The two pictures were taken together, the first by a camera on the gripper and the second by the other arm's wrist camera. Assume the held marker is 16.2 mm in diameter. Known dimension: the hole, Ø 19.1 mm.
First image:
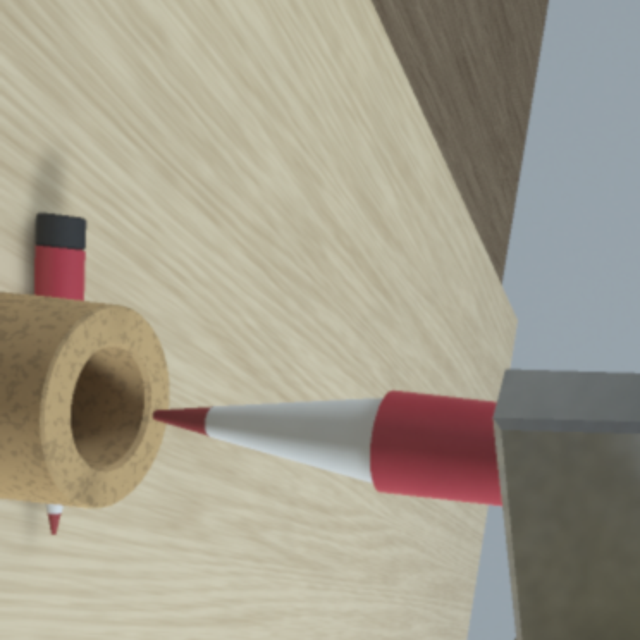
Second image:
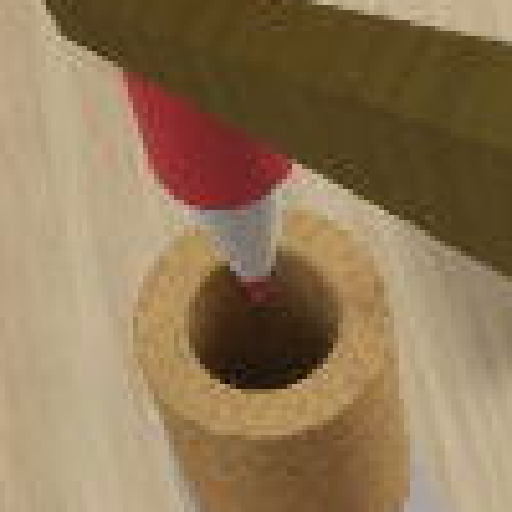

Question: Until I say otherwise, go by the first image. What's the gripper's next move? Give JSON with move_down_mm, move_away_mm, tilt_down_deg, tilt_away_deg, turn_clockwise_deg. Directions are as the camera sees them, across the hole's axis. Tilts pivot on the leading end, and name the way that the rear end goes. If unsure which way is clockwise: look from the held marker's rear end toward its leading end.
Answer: {"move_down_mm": -0.5, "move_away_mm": 0.6, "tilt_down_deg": 0, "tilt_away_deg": 0, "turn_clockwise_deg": 0}
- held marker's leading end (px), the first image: (155, 415)
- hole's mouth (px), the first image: (113, 407)
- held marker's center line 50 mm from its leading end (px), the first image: (471, 450)
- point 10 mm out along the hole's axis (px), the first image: (176, 414)
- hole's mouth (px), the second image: (261, 318)
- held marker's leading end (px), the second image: (261, 296)
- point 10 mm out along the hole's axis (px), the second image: (252, 283)
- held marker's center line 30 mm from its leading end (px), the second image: (231, 174)
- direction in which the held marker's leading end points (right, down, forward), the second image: [0.04, 0.38, 0.92]
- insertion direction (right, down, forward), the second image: [0.04, 0.38, 0.93]
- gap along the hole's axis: 0.0071 m
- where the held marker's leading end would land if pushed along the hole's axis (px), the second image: (267, 321)
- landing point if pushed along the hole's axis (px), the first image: (110, 410)
